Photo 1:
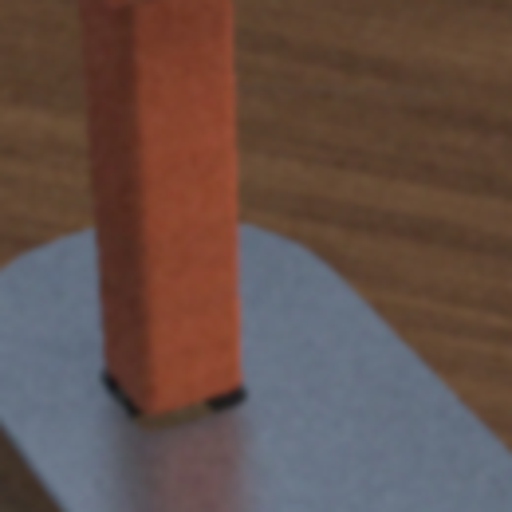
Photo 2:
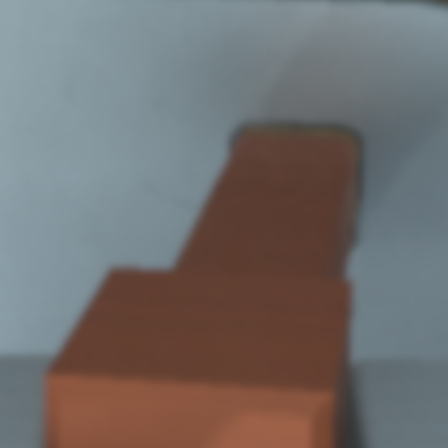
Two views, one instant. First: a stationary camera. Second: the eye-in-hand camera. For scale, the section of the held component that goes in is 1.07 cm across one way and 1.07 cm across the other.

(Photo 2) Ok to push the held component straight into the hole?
Yes. It's lined up and straight, so guide it straight in.
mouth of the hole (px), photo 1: (173, 385)
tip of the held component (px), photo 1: (172, 376)
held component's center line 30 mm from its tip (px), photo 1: (159, 104)
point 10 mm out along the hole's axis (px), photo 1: (168, 300)
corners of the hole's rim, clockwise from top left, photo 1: (98, 372), (198, 340), (249, 398), (146, 432)
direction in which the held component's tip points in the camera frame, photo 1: [0.02, 0.75, 0.67]
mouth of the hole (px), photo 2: (294, 189)
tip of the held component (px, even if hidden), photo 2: (293, 192)
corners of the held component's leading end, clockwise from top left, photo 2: (242, 137), (348, 142), (344, 246), (240, 240)
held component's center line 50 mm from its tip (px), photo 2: (219, 417)
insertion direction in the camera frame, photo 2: [0.13, -0.28, 0.95]
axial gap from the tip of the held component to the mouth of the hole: 1 mm
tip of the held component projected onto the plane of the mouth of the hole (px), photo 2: (294, 189)
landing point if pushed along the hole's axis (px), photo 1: (173, 385)
